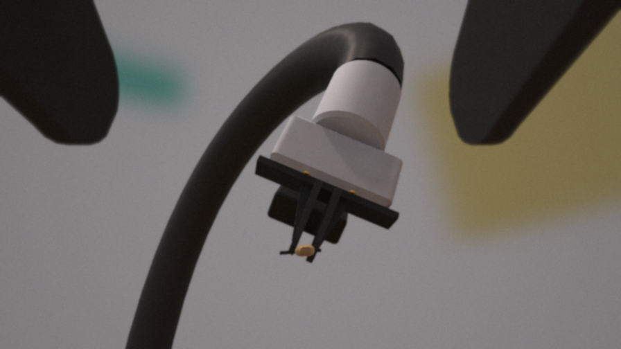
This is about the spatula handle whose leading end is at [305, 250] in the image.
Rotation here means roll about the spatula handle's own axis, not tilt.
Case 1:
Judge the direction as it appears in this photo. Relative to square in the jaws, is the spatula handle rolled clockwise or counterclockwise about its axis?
counterclockwise
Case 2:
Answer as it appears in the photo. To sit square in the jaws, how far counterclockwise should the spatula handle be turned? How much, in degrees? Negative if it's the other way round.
-26
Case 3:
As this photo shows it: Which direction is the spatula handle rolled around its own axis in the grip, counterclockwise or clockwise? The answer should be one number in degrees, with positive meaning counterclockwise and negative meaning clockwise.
26
